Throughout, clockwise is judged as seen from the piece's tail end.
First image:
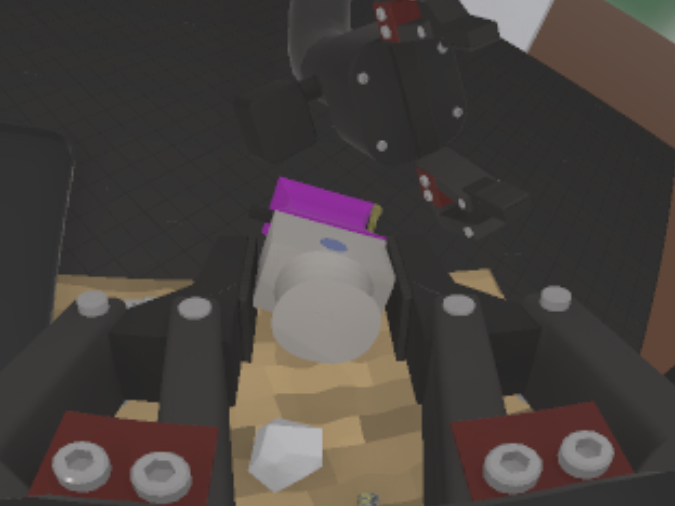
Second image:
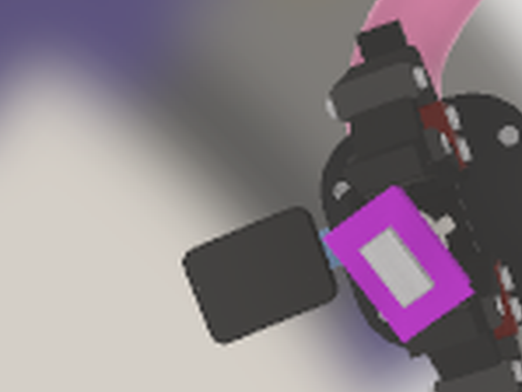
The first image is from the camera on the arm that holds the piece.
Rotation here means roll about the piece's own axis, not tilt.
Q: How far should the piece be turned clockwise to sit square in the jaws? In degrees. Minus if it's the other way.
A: -17
